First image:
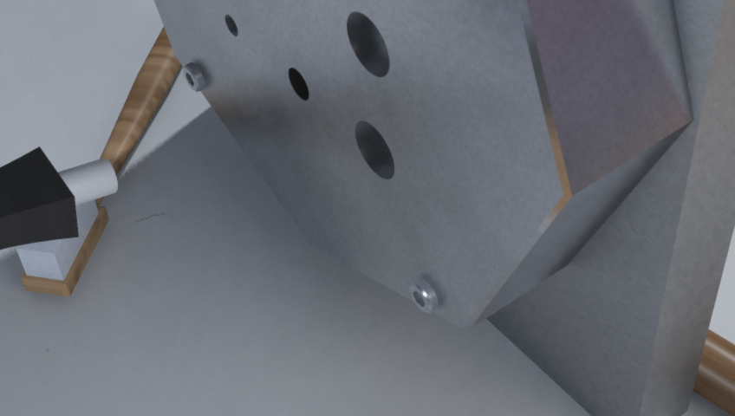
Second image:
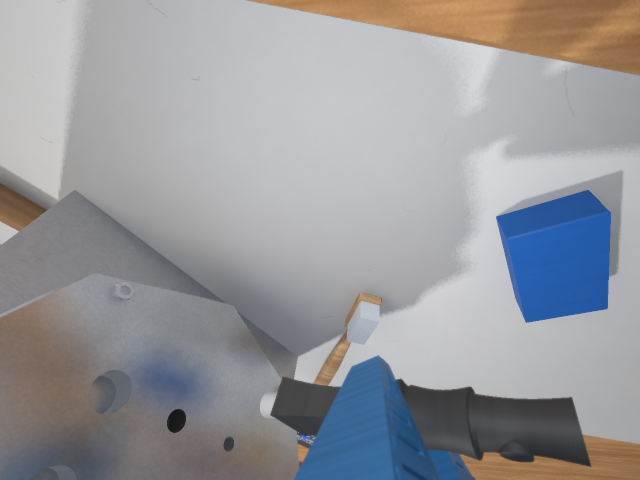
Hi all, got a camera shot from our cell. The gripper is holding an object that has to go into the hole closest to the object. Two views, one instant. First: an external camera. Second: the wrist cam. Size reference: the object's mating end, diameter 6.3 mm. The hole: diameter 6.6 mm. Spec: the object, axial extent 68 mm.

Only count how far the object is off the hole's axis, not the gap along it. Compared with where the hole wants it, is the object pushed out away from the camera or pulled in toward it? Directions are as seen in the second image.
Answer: Pushed out
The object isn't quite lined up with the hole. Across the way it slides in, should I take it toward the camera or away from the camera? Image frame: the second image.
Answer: toward
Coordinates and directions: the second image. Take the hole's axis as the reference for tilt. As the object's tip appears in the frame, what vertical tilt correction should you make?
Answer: Tip tilted down
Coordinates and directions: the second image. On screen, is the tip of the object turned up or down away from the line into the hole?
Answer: up
